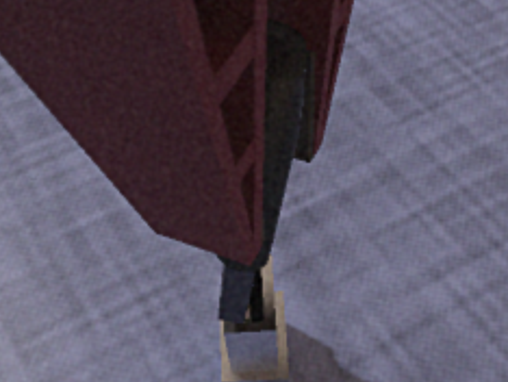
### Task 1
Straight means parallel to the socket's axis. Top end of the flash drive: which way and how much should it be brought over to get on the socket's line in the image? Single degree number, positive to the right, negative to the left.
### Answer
-13°
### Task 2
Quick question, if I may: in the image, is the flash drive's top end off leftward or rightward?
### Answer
It is off 13° rightward.
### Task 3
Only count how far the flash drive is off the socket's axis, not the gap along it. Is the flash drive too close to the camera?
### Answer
Yes.
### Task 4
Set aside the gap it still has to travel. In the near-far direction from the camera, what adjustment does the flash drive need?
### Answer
Move it farther from the camera.
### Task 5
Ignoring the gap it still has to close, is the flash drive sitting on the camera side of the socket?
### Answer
Yes
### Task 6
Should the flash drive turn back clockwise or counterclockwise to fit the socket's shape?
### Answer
counterclockwise
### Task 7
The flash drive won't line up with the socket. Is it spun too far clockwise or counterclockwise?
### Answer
It's spun 5° too far clockwise.
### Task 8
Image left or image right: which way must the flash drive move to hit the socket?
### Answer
Image right
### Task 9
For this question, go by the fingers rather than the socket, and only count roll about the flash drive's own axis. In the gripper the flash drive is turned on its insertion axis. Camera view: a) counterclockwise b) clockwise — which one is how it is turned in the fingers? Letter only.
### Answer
a
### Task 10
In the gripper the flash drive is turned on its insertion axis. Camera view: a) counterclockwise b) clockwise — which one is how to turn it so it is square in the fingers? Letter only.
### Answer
b
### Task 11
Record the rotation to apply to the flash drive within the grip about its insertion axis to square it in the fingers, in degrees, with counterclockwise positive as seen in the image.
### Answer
-22°
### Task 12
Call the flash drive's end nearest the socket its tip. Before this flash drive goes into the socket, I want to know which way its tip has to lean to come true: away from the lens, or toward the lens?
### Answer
Away from the lens
